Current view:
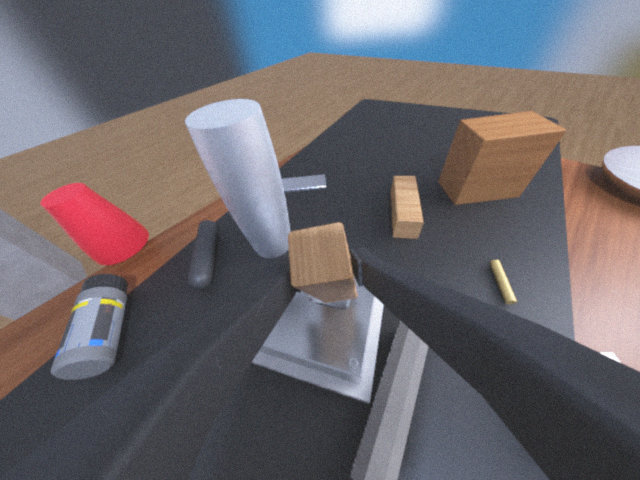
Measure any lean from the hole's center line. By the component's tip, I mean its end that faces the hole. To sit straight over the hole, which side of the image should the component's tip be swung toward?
Left
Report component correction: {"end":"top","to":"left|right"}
{"end":"top","to":"right"}
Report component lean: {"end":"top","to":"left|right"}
{"end":"top","to":"left"}
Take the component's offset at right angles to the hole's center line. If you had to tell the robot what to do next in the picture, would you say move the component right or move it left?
I'd say move it left.
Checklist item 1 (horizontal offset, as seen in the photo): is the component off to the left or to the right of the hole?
Right
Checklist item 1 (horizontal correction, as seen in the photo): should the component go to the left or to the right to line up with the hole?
Left
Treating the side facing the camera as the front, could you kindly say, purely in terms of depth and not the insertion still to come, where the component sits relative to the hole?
In front of it
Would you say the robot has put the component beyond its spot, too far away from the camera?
No
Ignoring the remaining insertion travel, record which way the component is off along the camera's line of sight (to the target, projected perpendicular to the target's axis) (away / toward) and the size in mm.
Toward, 1.3 mm
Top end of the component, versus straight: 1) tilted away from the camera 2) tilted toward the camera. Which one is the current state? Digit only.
2
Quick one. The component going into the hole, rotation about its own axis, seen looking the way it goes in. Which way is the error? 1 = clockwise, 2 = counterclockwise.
2
